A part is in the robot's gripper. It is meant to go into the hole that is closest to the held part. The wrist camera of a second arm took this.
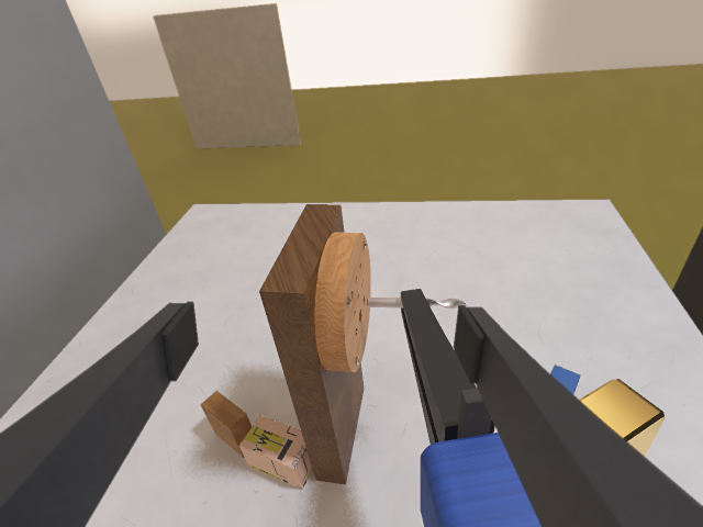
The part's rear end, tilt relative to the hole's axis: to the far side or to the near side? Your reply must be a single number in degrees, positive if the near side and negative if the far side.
3
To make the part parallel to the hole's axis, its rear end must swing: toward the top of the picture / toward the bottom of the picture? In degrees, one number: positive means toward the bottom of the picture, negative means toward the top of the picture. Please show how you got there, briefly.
Leading end at x=367, y=302
50 mm back along its center line: x=440, y=303
If it were straight, that would be at x=440, y=306
The difference has a component of 2.9 px toward the top of the picture
At about 1.48 px/mm, that's 2.9 / 1.48 = 2.0 mm
Its rear end leans asin(2.0 / 50) = 2° that way, so its leading end points toward the bottom of the picture
Answer: 2
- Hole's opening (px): x=358, y=298
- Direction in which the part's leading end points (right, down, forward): [-0.97, 0.01, 0.24]
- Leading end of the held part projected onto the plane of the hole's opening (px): x=358, y=301
